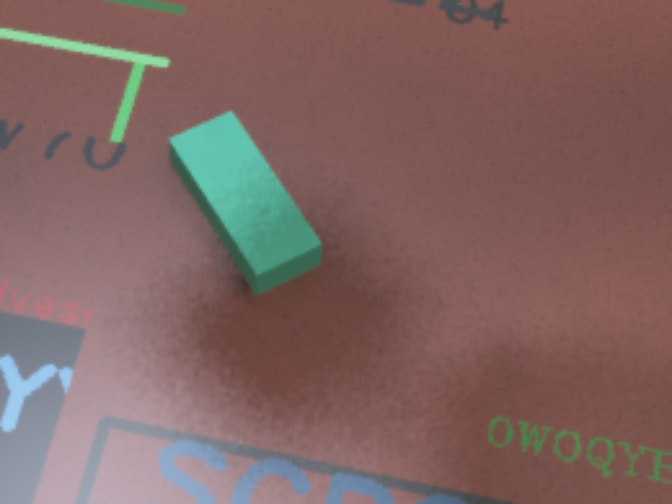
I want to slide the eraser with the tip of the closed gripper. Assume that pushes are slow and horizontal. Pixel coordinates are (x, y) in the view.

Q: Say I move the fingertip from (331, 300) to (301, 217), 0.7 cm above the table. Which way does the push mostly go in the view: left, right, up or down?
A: up

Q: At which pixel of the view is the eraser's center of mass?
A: (243, 201)

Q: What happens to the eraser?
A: It slides, and turns counterclockwise by about 20° (seen from above).
